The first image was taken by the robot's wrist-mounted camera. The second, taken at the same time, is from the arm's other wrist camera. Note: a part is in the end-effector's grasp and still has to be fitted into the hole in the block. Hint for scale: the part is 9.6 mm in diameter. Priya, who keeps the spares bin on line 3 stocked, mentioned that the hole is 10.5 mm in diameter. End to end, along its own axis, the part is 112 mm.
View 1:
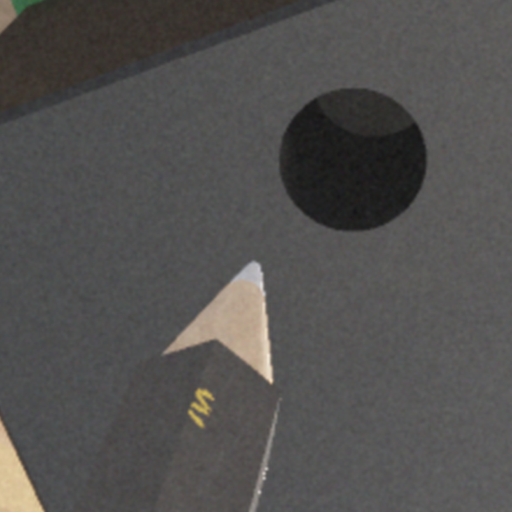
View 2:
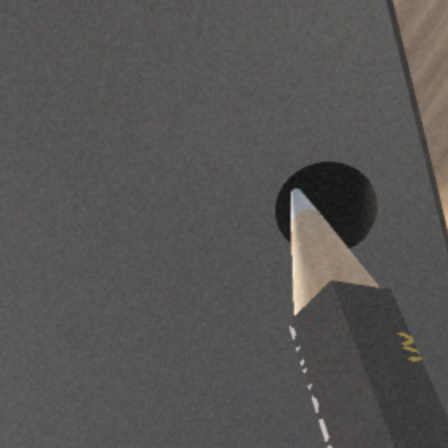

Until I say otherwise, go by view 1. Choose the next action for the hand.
Shift the part 4 mm to the right and 6 mm nearer to the camera. Then slide it straight in.
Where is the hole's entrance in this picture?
(352, 161)
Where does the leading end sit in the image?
(253, 268)
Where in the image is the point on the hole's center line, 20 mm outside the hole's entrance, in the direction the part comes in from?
(326, 262)
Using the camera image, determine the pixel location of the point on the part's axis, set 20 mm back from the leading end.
(211, 390)
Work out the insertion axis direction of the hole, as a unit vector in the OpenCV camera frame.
[0.19, -0.49, 0.85]
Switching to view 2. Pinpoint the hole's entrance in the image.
(327, 209)
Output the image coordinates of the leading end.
(296, 193)
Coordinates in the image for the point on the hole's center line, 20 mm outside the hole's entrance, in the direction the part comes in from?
(369, 315)
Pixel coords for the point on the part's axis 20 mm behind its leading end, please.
(339, 309)
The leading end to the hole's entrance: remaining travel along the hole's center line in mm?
9 mm
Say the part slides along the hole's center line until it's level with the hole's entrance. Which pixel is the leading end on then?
(280, 152)
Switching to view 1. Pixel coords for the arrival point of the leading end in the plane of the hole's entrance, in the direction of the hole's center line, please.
(268, 226)
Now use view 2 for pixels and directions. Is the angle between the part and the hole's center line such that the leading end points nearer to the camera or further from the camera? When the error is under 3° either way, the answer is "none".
none
